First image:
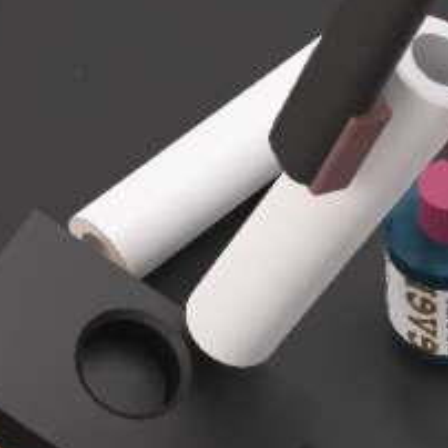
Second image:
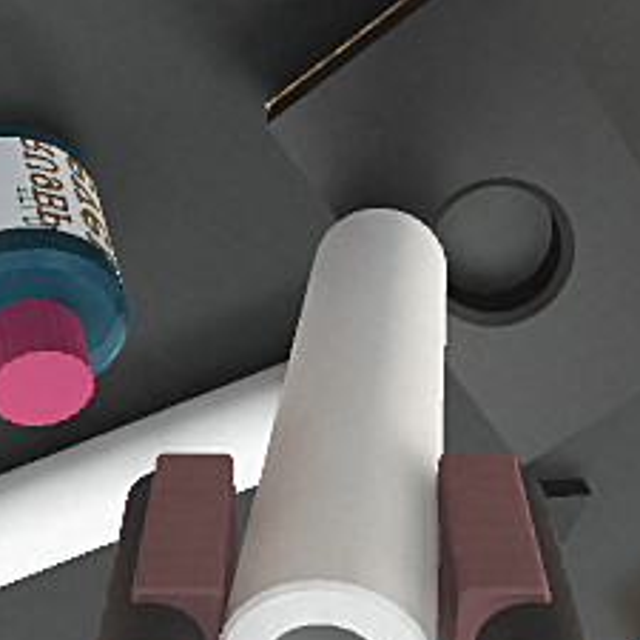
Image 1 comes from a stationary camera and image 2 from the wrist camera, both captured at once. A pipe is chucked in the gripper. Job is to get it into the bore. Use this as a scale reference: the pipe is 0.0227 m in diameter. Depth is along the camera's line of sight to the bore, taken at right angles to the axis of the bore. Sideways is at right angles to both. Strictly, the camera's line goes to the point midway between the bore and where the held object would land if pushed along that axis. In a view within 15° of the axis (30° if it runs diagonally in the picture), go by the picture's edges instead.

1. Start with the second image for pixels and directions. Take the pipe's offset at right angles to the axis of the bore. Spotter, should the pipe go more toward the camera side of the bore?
No
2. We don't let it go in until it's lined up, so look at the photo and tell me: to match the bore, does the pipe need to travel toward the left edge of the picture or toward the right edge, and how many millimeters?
Toward the right edge, 20 mm
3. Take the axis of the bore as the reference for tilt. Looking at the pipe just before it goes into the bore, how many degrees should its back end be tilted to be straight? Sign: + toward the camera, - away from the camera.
+3°
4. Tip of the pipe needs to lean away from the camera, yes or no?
Yes
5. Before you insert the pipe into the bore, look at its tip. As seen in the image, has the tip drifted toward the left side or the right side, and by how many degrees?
The right side, 7 degrees
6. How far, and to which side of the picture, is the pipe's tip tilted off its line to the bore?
7° to the right
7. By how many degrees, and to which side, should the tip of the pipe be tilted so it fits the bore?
7° to the left
